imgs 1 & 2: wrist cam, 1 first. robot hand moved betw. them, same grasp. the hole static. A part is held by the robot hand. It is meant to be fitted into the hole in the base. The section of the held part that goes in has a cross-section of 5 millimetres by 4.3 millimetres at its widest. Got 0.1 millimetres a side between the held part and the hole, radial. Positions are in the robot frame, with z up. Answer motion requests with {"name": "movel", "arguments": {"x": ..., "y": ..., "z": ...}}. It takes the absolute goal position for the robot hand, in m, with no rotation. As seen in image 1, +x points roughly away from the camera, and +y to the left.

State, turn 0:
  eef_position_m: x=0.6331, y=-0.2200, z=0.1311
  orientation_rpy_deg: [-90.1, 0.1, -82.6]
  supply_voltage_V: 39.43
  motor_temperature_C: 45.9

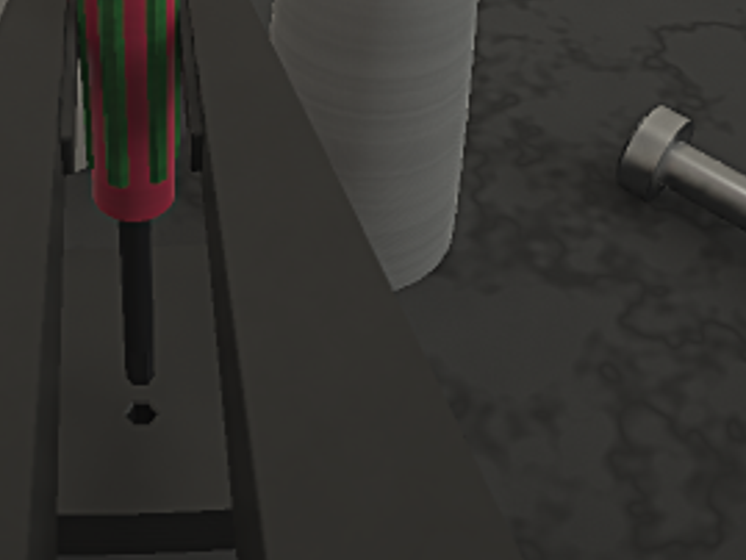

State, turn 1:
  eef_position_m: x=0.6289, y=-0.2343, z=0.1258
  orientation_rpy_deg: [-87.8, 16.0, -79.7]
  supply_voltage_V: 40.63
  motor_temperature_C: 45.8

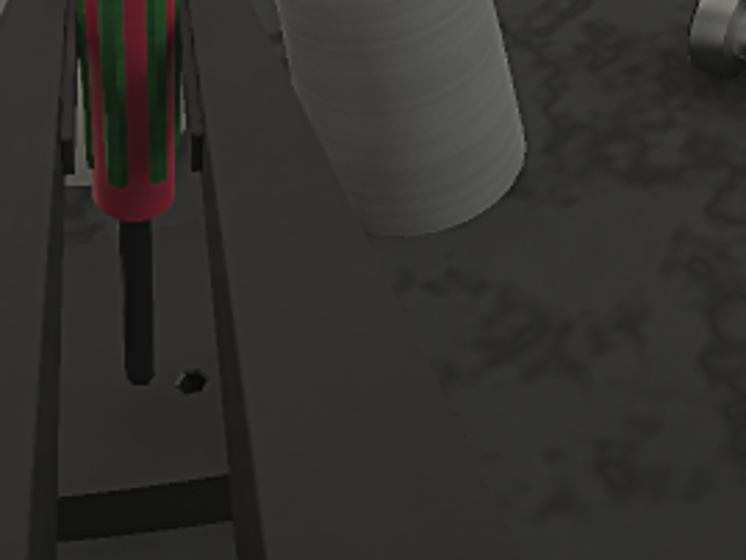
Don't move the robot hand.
{"name": "movel", "arguments": {"x": 0.6289, "y": -0.2343, "z": 0.1258}}
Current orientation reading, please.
[-87.8, 16.0, -79.7]
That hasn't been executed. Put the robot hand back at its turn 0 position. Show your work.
Now at x=0.6289, y=-0.2343, z=0.1258
Move by x=0.0042, y=0.0143, z=0.0053
x: 0.6289 + 0.0042 = 0.6331
y: -0.2343 + 0.0143 = -0.2200
z: 0.1258 + 0.0053 = 0.1311
Answer: {"name": "movel", "arguments": {"x": 0.6331, "y": -0.2200, "z": 0.1311}}
